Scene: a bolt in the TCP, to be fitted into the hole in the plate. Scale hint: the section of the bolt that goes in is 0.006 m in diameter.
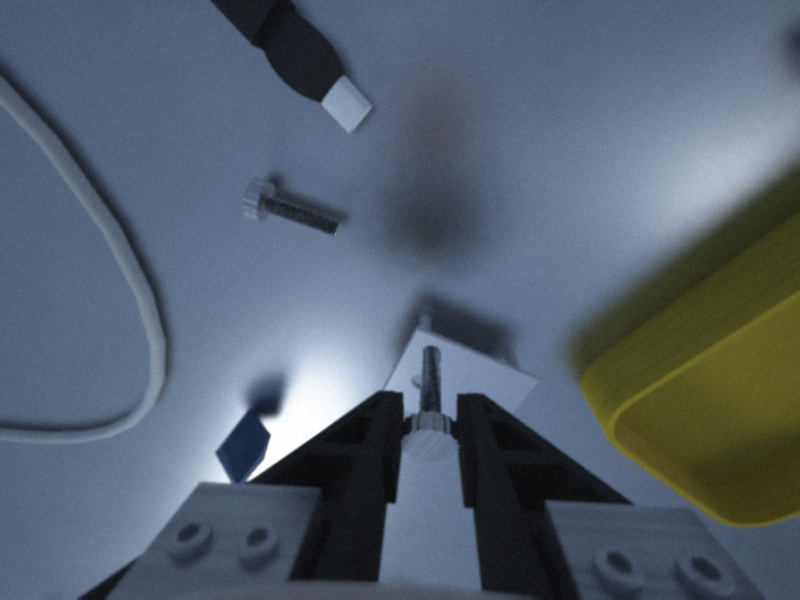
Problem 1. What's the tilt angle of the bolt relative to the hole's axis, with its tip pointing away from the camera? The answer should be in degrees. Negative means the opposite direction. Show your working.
If it were straight, the bolt would be seen about 36° from end-on
It's seen about 45° from end-on
Its rear end leans 45 - 36 = 9° further from the camera, so its tip points nearer to the camera
So: -9
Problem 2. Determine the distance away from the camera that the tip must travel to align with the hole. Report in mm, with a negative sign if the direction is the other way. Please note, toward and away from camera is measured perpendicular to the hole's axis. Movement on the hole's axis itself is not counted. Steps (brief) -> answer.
Tip at (431, 351), hole at (420, 382)
Gap along the axis ≈ 17.6 mm
Pushed straight in, it lands at (431, 322)
Its miss has a component of 59.9 px nearer to the camera
Scale that way ≈ 2.13 px/mm
Offset = 59.9 / 2.13 = 28.1 mm
So: +28.1
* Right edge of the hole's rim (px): (429, 382)
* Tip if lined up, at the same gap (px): (419, 415)
